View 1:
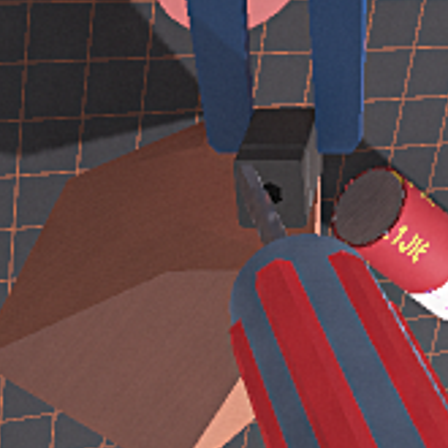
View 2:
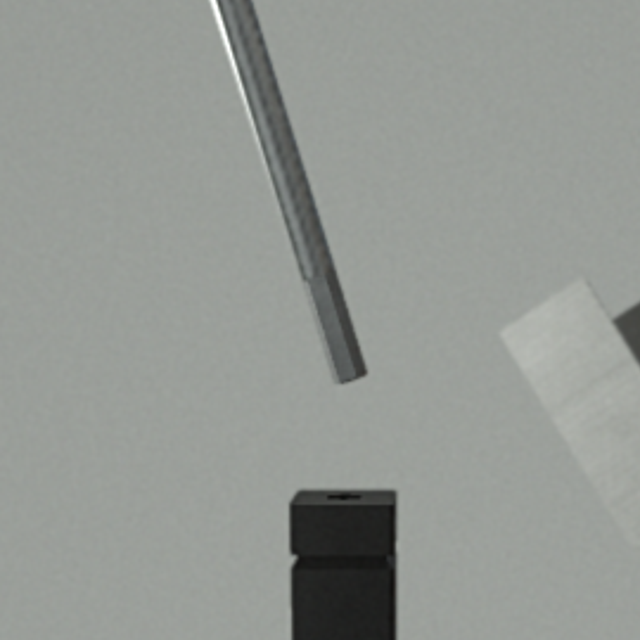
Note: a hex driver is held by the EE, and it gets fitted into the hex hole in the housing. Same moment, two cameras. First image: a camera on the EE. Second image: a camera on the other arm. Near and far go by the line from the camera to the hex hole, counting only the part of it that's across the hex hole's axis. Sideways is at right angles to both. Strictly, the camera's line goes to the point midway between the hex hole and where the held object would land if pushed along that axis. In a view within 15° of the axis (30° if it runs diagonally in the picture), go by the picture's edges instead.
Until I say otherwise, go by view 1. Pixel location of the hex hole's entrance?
(270, 194)

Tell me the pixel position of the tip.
(245, 174)

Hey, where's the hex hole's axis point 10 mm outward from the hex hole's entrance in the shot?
(261, 221)

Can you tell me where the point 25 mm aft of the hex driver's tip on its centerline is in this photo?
(274, 238)

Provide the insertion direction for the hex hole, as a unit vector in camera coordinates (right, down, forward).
[-0.01, -0.50, 0.86]

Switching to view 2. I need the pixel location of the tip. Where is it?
(351, 380)

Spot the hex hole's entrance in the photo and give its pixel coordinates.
(344, 497)

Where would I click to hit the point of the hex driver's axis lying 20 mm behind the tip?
(284, 168)

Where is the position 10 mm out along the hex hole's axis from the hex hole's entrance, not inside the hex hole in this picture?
(343, 397)

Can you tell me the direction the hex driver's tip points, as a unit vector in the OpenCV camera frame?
[0.29, 0.93, 0.23]

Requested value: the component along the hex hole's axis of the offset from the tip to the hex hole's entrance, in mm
12

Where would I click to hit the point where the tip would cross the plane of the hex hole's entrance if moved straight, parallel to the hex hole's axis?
(352, 509)

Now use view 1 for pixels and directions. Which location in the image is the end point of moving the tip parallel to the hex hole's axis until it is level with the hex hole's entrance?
(257, 143)

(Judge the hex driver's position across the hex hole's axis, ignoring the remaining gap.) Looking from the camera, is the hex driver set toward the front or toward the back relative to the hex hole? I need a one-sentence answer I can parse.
It is set toward the front.

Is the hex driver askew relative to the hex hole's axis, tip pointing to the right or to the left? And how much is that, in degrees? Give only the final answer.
15° left

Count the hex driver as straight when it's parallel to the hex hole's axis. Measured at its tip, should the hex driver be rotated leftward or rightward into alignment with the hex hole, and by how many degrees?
Rightward, 15°

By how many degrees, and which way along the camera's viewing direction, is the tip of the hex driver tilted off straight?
8° away from the camera

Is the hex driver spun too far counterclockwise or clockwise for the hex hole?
Counterclockwise

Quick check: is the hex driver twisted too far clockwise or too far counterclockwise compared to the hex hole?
counterclockwise
